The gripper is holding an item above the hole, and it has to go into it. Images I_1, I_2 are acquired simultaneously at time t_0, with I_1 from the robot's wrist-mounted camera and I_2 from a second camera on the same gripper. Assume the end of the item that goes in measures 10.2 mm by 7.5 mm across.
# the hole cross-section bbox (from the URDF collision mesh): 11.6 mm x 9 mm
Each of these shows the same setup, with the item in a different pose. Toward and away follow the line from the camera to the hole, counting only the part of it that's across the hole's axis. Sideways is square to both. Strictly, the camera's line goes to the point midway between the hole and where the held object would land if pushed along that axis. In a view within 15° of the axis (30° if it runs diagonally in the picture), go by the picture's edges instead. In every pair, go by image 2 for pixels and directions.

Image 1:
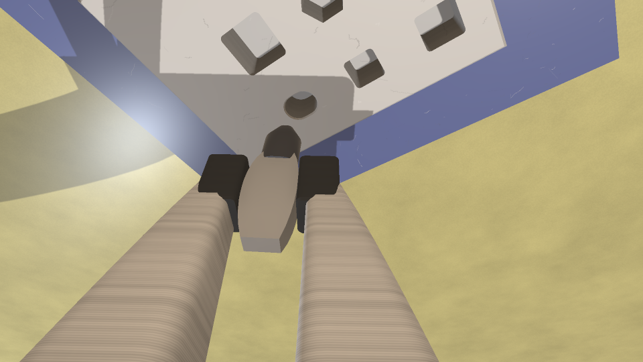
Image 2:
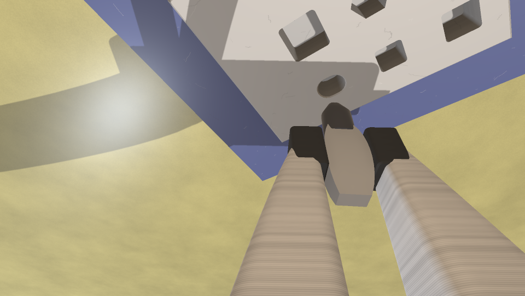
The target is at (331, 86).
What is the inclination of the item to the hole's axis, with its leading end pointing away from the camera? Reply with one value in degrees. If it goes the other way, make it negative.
0

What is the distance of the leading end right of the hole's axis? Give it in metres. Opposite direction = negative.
-0.0011
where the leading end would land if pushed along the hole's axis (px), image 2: (326, 77)
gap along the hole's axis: 0.0202 m

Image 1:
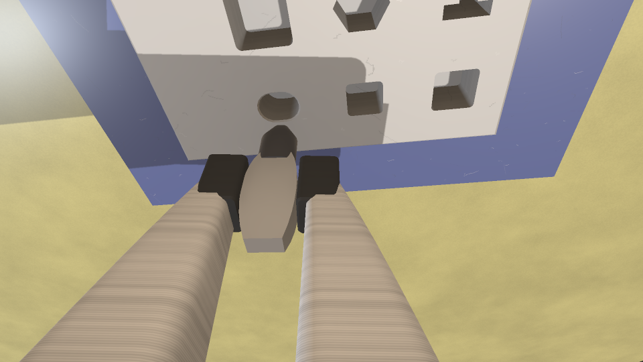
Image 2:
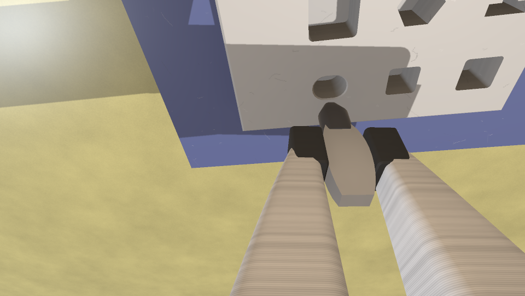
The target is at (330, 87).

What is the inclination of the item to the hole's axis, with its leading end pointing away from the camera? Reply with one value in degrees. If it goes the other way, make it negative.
-2

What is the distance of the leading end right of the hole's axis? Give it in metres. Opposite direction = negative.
-0.0017
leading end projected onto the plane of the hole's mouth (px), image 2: (329, 101)
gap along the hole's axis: 0.0028 m

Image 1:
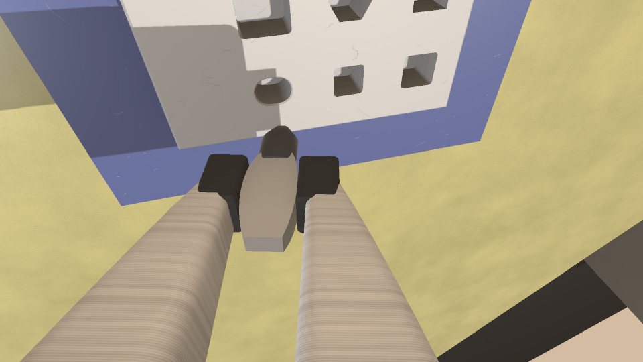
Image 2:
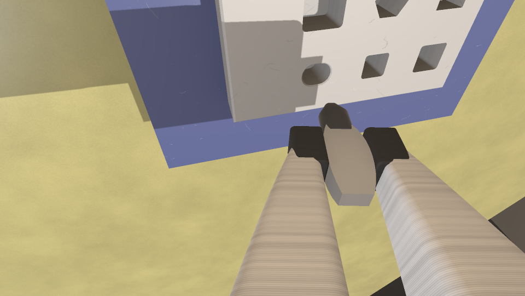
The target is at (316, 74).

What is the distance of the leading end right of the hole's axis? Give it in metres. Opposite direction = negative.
-0.0027
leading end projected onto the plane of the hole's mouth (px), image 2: (315, 84)
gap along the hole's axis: 0.0153 m

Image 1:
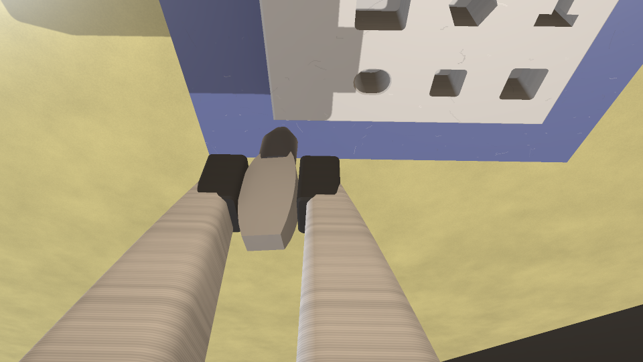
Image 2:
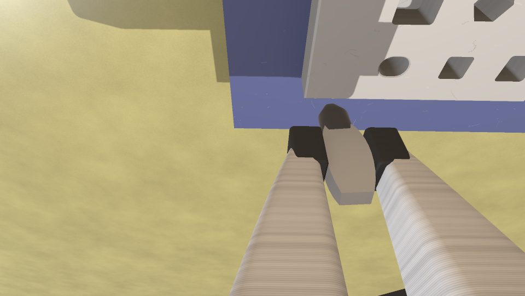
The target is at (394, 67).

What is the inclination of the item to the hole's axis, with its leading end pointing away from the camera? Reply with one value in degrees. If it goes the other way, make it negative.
5

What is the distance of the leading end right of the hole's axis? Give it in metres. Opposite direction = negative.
-0.0260
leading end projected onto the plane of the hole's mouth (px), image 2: (322, 73)
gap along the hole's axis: 0.0213 m

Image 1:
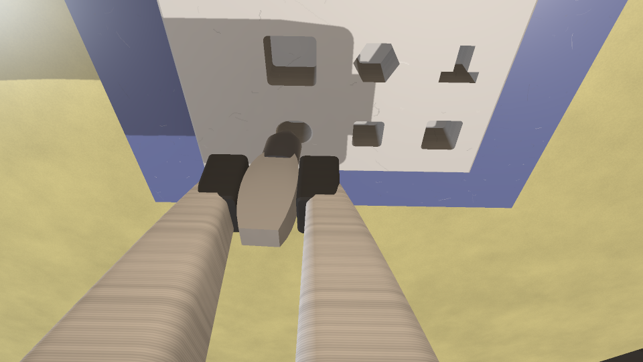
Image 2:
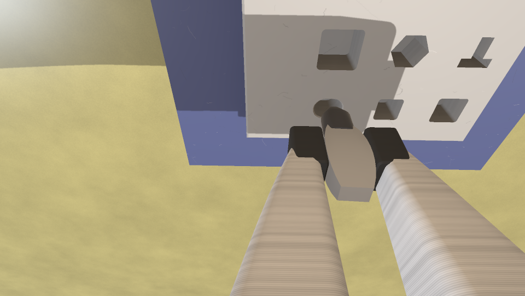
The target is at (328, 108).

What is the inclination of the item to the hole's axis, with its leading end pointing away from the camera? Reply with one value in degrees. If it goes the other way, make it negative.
5

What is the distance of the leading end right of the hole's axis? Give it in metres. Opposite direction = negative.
0.0017
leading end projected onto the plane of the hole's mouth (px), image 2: (328, 93)
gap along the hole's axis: 0.0117 m

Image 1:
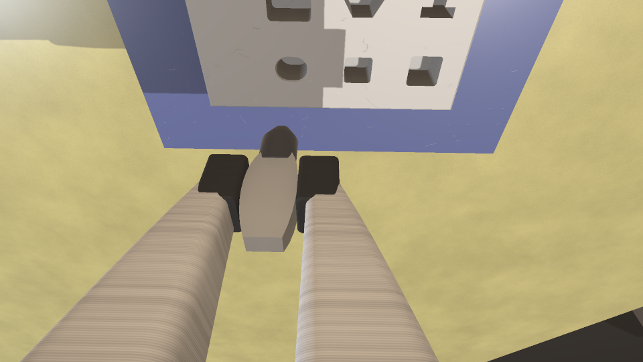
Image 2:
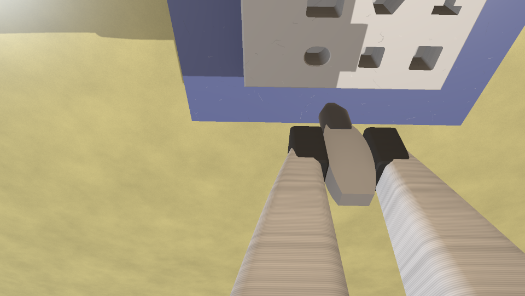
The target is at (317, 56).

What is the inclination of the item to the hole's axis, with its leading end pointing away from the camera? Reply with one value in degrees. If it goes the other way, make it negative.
0

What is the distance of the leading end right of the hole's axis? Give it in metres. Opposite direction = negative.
0.0000
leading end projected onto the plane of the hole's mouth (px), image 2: (317, 56)
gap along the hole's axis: 0.0385 m
